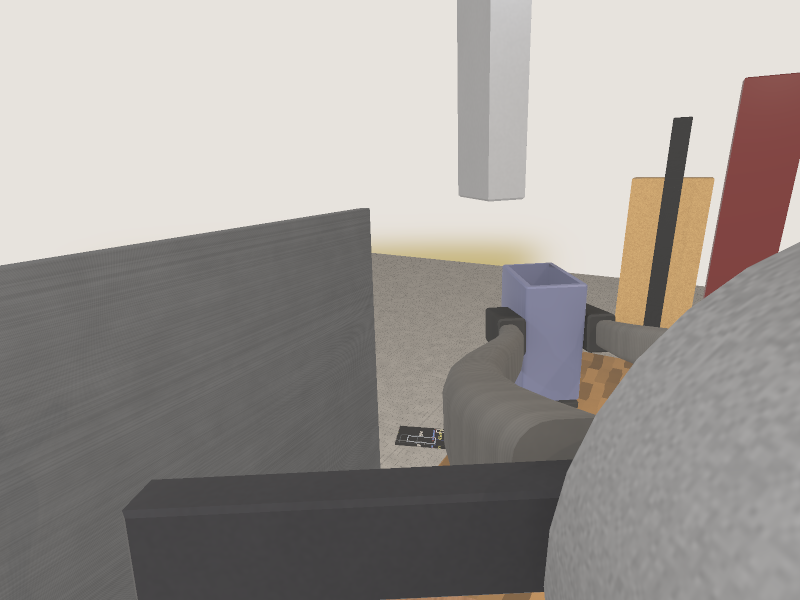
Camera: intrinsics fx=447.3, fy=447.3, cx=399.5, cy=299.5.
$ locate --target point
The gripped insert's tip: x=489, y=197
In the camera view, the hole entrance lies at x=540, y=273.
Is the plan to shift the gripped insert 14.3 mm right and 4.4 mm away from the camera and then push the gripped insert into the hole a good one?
No. Roll the gripped insert 12° clockwise, as seen from its rear end. Then make that move, and guide it straight in.
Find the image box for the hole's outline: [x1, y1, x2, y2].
[508, 263, 580, 285]
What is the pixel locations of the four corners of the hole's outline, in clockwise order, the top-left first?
x=508, y=265, x=549, y=263, x=580, y=283, x=531, y=285
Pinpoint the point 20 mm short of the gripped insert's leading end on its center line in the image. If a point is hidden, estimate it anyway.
x=490, y=116
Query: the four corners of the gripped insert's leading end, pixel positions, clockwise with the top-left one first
x=460, y=196, x=488, y=194, x=521, y=199, x=489, y=201
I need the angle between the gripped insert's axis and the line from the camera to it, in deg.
85
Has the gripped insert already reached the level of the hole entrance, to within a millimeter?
no
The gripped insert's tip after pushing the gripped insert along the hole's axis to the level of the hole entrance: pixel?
x=488, y=276
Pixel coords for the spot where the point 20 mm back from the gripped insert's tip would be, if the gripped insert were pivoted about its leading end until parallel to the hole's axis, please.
x=490, y=116
